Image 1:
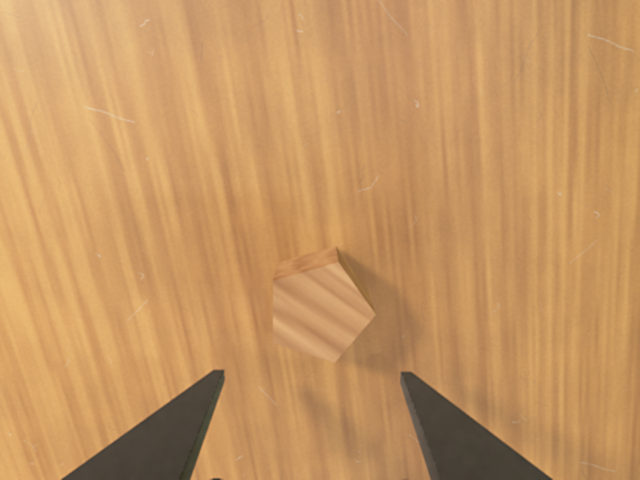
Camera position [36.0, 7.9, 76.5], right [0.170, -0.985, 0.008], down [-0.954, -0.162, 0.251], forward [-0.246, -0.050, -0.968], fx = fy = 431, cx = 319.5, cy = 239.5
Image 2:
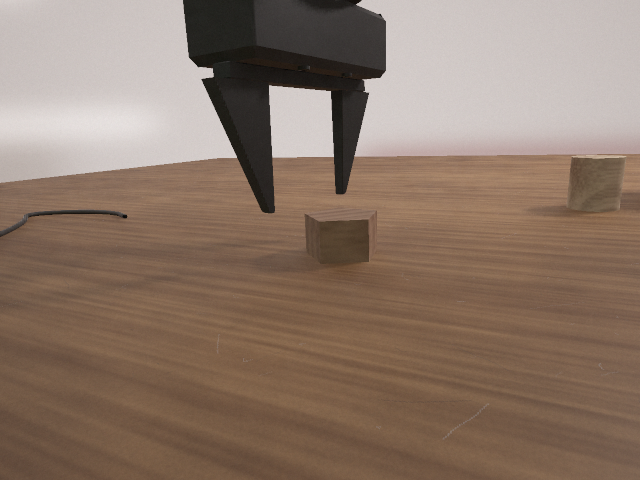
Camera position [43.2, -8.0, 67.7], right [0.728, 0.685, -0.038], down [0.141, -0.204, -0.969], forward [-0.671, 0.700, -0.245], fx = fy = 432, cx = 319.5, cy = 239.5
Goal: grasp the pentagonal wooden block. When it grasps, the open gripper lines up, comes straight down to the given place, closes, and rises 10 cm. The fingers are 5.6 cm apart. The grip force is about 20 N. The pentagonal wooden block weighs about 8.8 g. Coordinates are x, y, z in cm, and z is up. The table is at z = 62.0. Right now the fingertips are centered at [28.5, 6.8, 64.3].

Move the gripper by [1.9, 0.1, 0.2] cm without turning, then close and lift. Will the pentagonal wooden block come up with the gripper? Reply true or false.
false

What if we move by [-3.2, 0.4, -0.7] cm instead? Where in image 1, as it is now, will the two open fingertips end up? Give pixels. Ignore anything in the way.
[206, 441] and [365, 443]
